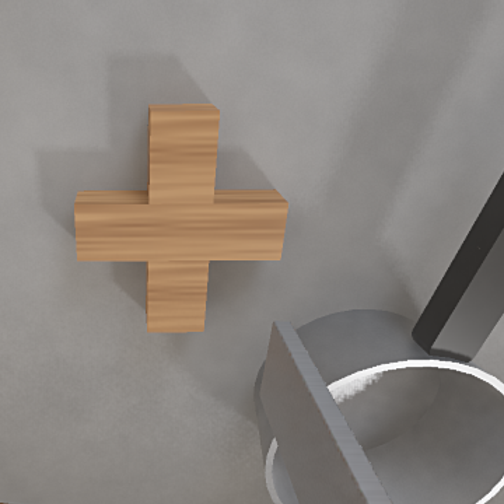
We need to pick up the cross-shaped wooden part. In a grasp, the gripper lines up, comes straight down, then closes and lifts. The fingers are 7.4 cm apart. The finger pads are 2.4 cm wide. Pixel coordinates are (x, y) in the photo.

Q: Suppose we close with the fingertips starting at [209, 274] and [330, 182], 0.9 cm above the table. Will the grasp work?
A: No
